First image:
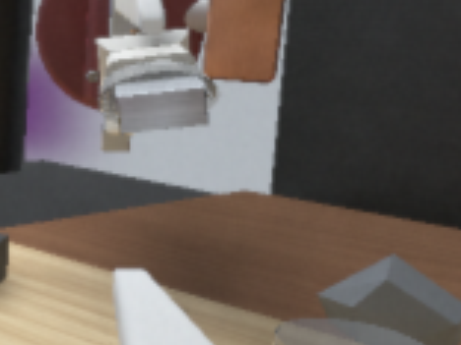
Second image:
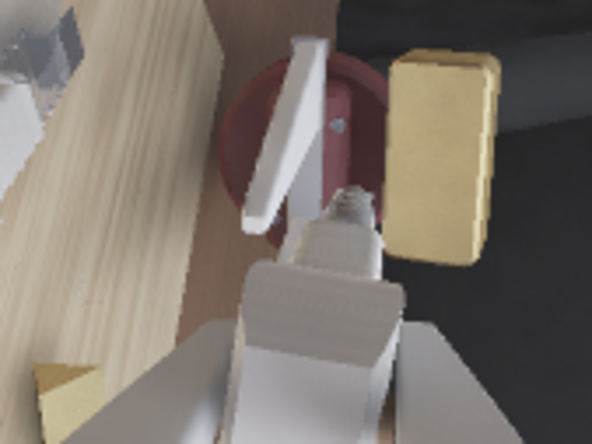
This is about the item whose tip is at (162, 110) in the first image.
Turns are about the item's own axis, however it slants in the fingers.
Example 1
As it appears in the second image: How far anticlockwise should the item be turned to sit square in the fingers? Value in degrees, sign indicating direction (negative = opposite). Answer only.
10
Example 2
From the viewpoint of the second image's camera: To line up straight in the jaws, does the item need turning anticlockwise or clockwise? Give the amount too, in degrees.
anticlockwise, 10°
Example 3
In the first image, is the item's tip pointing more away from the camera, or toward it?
toward
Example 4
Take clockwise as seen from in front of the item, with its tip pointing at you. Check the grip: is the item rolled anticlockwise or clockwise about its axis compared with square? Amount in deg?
anticlockwise, 10°
